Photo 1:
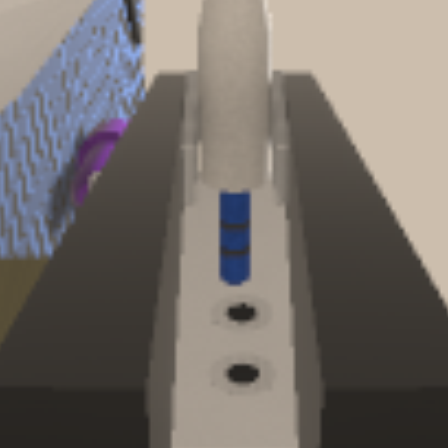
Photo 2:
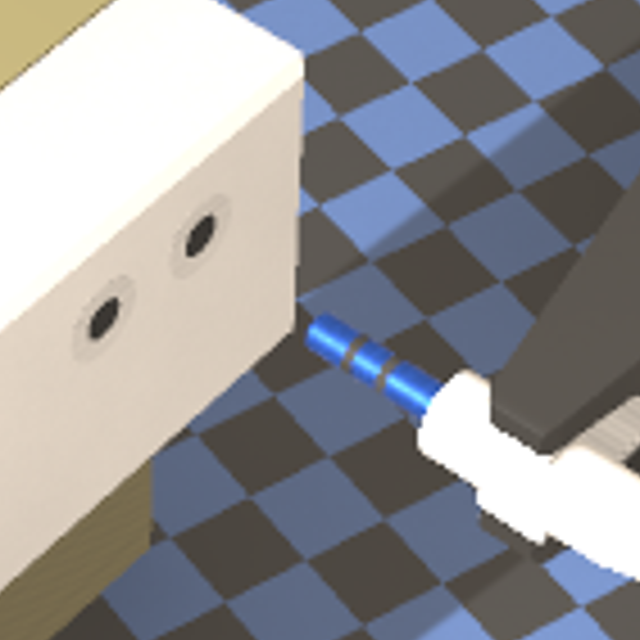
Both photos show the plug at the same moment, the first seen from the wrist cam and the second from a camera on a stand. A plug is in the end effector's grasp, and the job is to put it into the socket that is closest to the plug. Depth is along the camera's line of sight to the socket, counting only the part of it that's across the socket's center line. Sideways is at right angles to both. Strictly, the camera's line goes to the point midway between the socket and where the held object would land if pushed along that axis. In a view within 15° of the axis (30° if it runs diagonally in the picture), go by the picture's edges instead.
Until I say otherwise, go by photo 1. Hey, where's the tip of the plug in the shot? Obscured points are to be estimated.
(234, 279)
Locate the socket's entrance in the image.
(242, 373)
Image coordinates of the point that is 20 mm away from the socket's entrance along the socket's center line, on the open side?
(243, 236)
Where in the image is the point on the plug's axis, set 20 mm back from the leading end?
(234, 126)
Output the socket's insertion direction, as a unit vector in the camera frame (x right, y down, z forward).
[0.00, 0.88, 0.48]
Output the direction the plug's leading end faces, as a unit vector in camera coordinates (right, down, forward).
[0.00, 0.88, 0.48]
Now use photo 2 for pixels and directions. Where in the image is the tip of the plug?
(314, 327)
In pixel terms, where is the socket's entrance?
(200, 236)
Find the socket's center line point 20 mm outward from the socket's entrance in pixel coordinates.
(385, 352)
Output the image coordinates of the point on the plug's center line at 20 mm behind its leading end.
(506, 448)
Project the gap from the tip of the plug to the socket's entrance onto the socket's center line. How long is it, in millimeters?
13.3 mm
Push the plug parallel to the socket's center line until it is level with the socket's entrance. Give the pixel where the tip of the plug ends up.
(192, 250)
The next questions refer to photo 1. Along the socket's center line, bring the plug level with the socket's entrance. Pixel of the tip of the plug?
(234, 368)
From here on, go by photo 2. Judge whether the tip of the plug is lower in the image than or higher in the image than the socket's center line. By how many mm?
1.4 mm lower
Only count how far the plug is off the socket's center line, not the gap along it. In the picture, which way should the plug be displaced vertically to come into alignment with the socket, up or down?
Up
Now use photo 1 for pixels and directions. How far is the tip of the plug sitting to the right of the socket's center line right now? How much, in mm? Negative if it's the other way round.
-1.0
